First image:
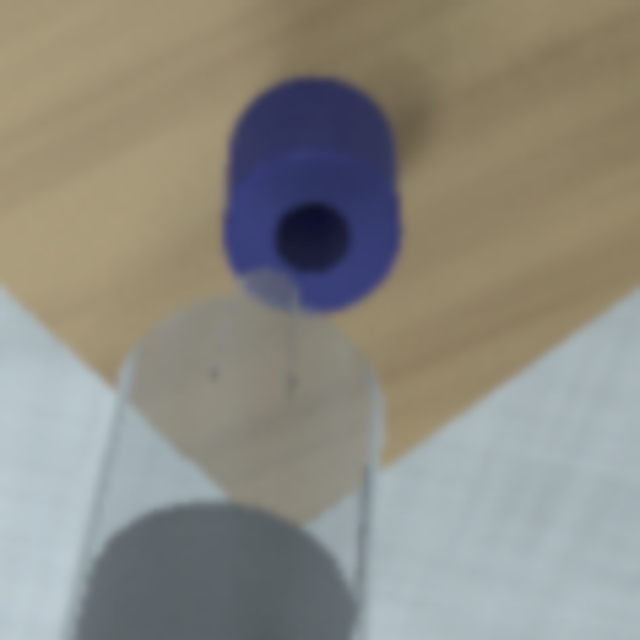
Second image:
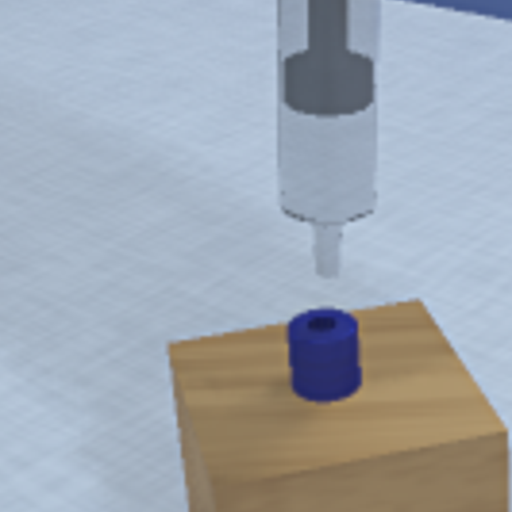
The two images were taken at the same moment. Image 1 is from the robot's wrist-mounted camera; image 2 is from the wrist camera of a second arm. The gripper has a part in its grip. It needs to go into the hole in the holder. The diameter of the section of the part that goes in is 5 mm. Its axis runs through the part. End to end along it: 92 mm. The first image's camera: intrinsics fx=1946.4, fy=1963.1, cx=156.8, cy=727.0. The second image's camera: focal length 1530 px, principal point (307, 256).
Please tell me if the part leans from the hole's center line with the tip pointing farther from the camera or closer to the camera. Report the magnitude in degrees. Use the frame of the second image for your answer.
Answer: 1° farther
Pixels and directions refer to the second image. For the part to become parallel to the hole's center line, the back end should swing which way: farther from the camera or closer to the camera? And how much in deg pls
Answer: 1° farther
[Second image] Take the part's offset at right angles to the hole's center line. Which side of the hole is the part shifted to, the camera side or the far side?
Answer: The camera side, 3.3 mm.
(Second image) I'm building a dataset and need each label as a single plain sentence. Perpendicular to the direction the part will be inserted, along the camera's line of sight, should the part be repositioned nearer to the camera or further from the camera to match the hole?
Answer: It should be repositioned further from the camera.
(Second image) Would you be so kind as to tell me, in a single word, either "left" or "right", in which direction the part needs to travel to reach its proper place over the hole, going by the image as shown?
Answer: left
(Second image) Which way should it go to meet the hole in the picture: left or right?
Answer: Left
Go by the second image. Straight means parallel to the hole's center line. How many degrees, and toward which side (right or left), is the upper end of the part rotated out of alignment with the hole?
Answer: 4° to the right
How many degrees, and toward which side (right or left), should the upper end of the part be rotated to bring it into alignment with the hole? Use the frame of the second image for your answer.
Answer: 4° to the left
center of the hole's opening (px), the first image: (312, 238)
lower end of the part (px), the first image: (265, 297)
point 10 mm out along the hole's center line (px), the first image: (313, 314)
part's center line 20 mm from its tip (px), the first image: (237, 485)
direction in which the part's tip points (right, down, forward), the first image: [0.12, -0.68, 0.72]
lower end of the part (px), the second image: (327, 272)
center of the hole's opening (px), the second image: (322, 323)
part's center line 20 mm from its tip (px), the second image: (327, 162)
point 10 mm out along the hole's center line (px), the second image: (317, 272)
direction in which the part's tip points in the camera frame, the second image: [0.00, 0.89, 0.46]
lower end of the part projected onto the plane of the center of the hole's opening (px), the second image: (332, 332)
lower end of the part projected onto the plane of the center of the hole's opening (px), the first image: (267, 210)
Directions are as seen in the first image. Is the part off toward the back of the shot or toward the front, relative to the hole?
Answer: Toward the front
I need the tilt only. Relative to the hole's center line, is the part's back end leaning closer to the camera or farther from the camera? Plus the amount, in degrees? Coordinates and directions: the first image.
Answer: 1° farther
